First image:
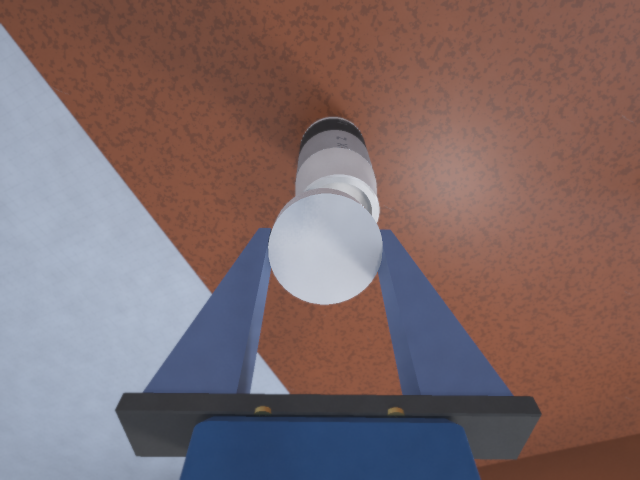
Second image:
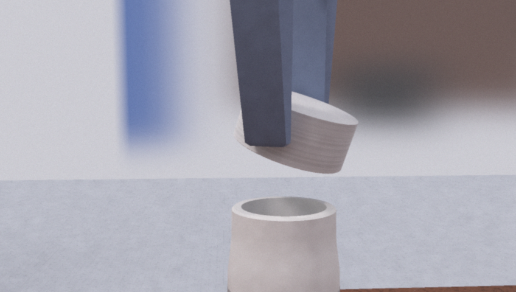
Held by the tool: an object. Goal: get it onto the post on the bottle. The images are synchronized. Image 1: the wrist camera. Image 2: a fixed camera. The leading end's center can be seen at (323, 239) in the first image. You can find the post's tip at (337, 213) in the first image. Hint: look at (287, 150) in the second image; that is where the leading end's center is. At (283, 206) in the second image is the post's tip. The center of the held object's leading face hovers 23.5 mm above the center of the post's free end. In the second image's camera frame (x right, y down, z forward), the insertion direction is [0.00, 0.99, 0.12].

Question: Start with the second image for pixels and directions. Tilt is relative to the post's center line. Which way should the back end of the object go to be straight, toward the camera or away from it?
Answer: Away from the camera, by 8°.

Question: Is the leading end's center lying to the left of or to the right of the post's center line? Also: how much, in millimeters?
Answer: 1.5 mm right

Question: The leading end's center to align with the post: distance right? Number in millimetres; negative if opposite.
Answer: -1.5

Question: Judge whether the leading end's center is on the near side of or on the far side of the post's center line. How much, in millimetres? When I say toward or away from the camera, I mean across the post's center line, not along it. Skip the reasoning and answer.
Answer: 7.7 mm to the far side

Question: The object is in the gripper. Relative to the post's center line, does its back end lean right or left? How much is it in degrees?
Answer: 18° right

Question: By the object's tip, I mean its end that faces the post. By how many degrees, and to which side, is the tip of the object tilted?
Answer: 18° to the left
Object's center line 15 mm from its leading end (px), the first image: (325, 246)
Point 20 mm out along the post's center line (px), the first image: (339, 233)
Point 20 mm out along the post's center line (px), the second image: (283, 160)
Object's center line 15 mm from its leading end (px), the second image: (298, 118)
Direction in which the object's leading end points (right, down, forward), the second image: [-0.30, 0.92, 0.25]
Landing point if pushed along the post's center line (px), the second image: (287, 202)
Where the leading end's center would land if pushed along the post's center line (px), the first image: (323, 215)

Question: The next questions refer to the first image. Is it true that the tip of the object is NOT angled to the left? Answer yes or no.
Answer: no
